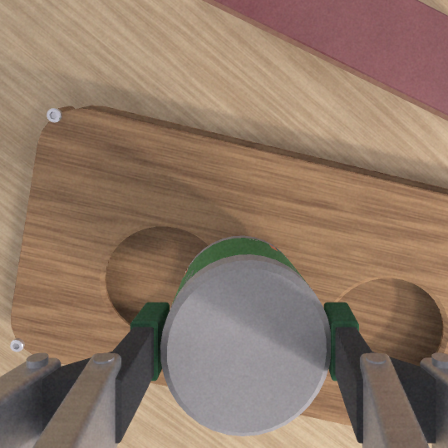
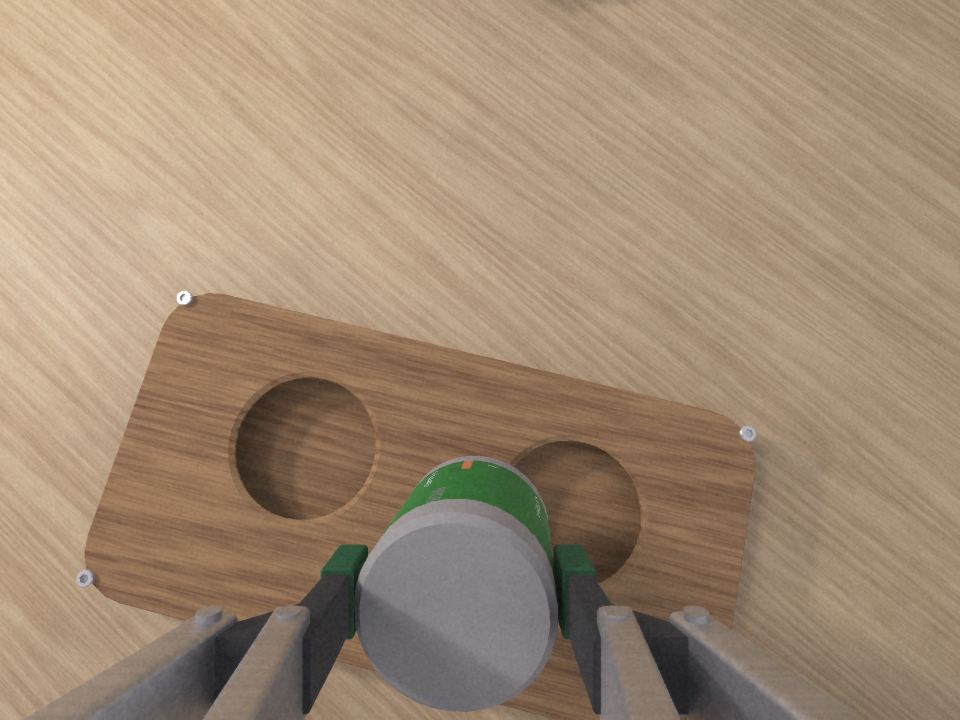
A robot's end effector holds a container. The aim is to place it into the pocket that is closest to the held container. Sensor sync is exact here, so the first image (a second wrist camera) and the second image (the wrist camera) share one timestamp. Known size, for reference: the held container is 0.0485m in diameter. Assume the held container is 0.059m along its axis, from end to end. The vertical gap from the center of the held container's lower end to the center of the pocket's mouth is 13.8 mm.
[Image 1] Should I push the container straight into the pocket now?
Not yet. Tilt the container's tail end 15 deg further from the camera, pivoting on its leading end. Shift the container 0.0321 m to the left and 0.0115 m further from the camera. Then guide it straight in.
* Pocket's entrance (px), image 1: [164, 284]
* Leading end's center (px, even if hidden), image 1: [240, 295]
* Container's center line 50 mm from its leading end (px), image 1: [246, 338]
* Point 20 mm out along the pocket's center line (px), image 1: [153, 308]
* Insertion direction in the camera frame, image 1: [0.00, -0.18, 0.98]
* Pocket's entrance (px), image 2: [570, 513]
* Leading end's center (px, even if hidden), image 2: [476, 524]
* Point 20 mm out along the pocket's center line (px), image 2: [580, 519]
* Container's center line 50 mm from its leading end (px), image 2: [457, 598]
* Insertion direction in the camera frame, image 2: [0.00, 0.18, 0.98]
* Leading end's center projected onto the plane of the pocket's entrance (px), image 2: [476, 520]
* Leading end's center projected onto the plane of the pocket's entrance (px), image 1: [241, 279]
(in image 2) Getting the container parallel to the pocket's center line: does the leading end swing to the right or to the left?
Left
